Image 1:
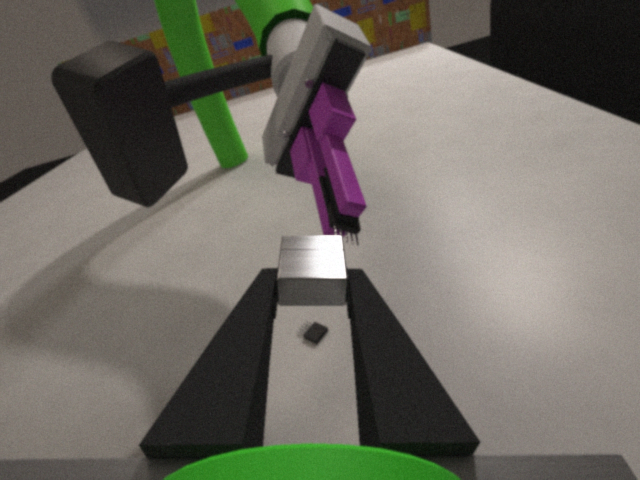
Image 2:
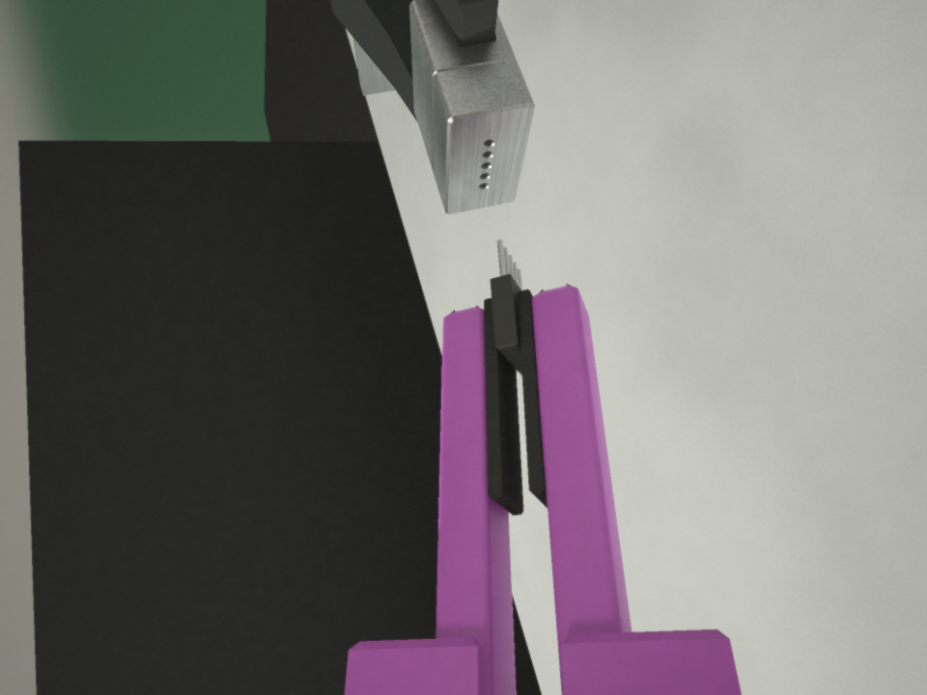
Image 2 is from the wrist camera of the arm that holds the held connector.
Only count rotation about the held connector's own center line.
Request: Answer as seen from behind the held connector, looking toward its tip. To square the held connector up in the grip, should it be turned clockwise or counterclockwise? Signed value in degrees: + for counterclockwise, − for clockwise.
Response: 0
